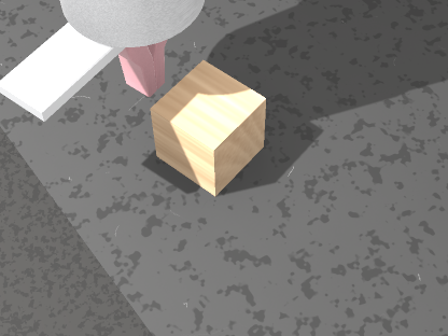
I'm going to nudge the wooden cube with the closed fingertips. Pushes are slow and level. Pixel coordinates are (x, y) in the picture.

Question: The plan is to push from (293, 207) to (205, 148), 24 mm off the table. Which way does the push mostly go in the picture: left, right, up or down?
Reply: left

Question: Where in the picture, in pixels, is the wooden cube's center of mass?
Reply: (209, 128)

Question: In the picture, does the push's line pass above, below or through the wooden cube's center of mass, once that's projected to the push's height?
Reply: Below it

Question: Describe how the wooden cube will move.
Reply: It slides, and turns clockwise by about 20° (seen from above).
